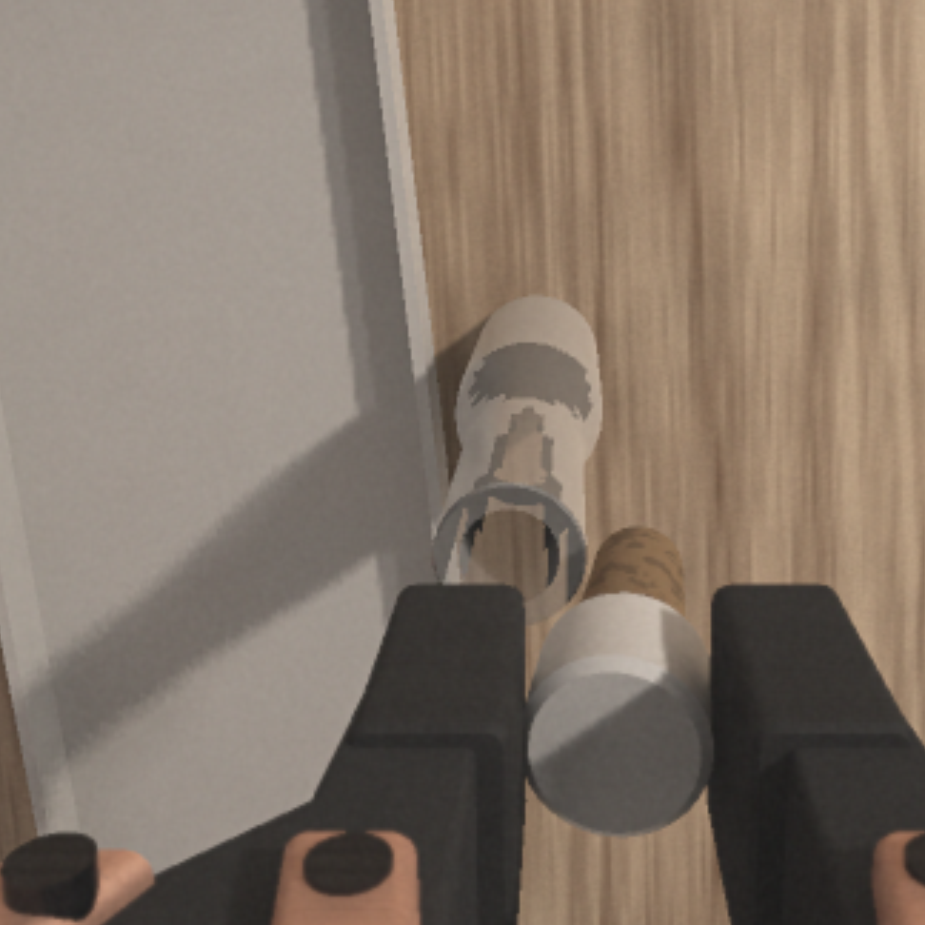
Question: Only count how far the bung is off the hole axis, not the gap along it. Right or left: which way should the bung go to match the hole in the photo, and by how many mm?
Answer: Left, 14.5 mm

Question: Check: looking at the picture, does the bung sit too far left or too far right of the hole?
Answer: Too far right

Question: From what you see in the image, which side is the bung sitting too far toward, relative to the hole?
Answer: The right

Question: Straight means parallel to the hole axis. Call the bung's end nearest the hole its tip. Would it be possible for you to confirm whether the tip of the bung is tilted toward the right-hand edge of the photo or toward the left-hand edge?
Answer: It is tilted toward the right-hand edge.
